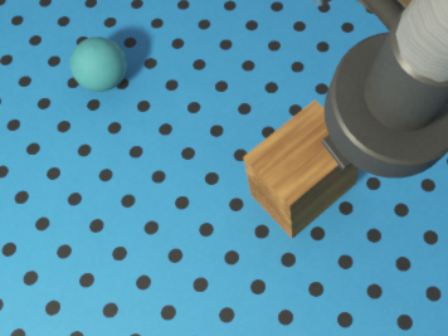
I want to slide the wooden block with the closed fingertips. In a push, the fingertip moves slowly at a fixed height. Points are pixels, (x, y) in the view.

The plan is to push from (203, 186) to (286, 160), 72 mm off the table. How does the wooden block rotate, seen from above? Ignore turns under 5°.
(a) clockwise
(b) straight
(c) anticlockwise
b
